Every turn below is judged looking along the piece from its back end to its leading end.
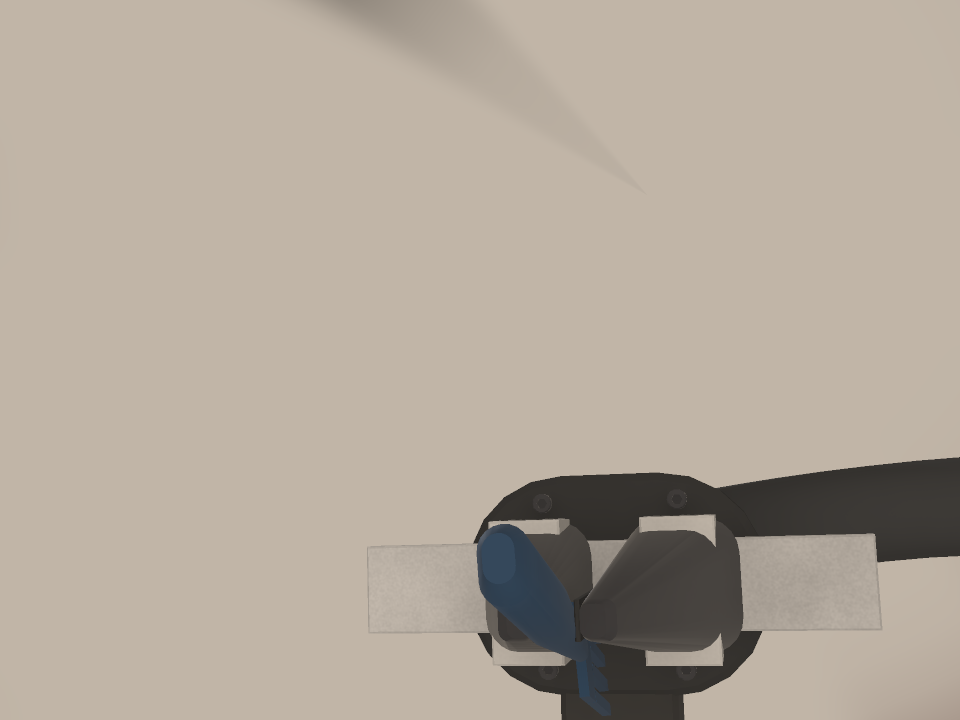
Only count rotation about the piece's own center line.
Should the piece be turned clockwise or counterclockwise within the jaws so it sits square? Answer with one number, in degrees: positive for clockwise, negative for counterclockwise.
-6
